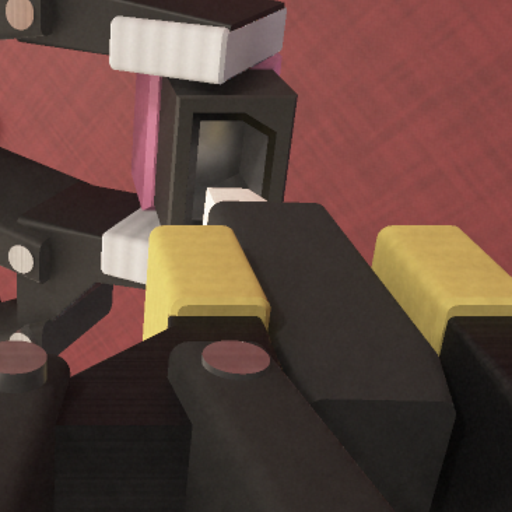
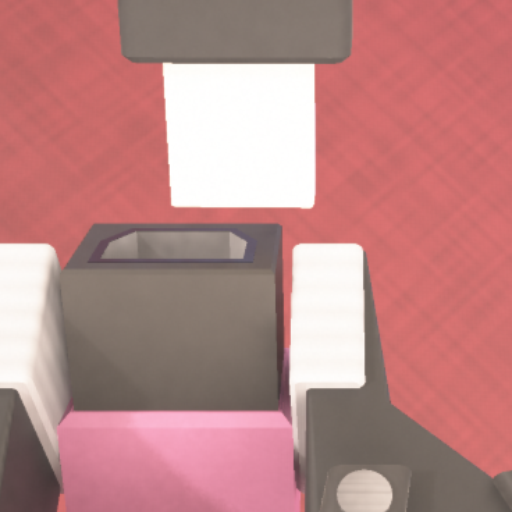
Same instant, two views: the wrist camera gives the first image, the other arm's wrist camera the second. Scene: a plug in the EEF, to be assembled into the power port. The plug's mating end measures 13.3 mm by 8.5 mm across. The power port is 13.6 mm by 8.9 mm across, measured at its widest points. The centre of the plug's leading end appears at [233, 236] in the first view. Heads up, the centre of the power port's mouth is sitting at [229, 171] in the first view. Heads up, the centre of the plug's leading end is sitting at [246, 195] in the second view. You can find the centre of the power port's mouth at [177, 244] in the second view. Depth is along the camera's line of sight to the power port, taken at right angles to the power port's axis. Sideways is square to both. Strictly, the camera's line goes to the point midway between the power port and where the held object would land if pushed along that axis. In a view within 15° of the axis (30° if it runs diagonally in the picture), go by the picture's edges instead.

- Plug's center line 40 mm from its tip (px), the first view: [318, 407]
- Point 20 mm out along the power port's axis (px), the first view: [264, 230]
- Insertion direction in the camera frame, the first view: [0.00, -0.46, 0.89]
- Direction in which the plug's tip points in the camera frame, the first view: [0.00, -0.46, 0.89]
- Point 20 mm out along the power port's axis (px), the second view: [164, 35]
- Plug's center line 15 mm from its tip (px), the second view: [241, 35]
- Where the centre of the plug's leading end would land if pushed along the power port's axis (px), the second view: [248, 244]
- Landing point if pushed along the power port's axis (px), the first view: [226, 222]
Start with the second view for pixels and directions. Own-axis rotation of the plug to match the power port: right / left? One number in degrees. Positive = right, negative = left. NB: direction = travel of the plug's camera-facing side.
1
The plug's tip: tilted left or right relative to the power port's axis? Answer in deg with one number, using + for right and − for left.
0
